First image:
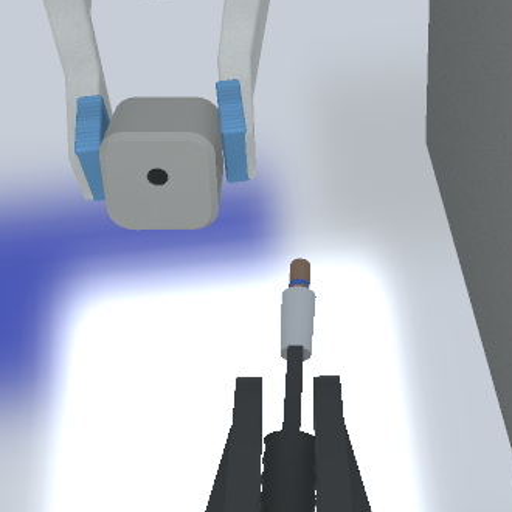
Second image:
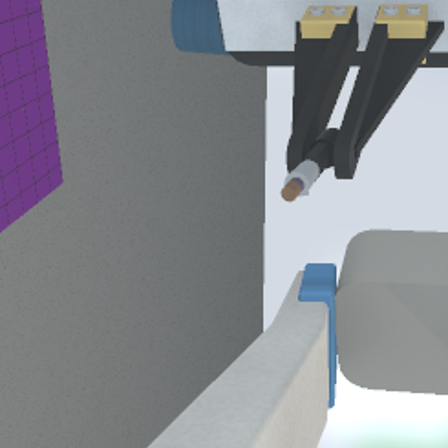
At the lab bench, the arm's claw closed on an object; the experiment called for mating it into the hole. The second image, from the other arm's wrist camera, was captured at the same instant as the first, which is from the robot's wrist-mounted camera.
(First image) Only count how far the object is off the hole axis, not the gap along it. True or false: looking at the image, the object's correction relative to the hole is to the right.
False
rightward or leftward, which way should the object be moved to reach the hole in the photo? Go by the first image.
leftward
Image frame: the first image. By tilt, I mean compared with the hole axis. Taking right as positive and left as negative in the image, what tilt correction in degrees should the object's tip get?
-1.7°
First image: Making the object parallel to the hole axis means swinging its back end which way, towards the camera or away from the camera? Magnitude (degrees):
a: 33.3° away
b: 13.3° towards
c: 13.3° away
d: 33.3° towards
b
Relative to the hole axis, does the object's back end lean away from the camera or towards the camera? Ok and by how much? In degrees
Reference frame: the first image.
13.3° away
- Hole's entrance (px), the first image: (157, 177)
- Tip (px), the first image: (300, 264)
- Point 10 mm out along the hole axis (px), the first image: (149, 206)
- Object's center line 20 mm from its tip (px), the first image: (294, 370)
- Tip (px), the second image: (288, 194)
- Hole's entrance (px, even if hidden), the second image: (413, 271)
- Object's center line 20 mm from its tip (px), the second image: (312, 166)
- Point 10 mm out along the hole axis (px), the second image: (417, 240)
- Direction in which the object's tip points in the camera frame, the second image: [-0.21, 0.39, -0.90]
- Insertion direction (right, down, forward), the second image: [-0.14, 0.59, -0.80]
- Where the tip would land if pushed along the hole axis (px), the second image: (259, 266)
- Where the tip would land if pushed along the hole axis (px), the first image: (298, 178)
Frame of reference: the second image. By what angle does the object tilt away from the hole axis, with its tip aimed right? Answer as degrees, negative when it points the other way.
-6.8
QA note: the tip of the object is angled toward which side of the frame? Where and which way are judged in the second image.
Left
